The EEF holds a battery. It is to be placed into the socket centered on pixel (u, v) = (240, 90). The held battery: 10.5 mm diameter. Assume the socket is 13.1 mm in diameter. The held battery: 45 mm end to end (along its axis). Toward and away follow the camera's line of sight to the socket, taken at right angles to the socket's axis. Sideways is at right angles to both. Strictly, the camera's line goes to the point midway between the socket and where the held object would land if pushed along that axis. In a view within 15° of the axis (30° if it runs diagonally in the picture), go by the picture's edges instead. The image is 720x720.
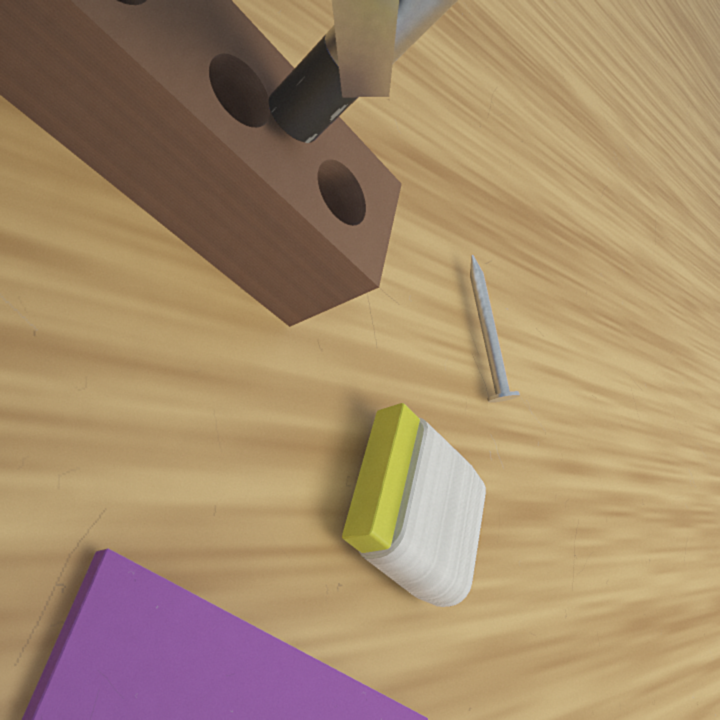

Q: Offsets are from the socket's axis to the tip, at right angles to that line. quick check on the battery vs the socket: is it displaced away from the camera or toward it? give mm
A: away from the camera, 4.8 mm
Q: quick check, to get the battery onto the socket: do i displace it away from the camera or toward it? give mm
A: toward the camera, 4.8 mm
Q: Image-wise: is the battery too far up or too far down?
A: Too far down
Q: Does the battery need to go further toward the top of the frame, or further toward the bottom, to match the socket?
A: Further toward the top
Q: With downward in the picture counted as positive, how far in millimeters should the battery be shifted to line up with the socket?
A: -8.4 mm
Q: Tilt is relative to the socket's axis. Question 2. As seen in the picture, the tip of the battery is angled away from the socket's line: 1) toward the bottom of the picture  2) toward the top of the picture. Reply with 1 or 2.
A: 1
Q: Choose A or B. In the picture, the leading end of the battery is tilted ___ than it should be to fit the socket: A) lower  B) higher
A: A
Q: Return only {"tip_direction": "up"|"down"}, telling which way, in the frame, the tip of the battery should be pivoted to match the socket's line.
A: {"tip_direction": "up"}
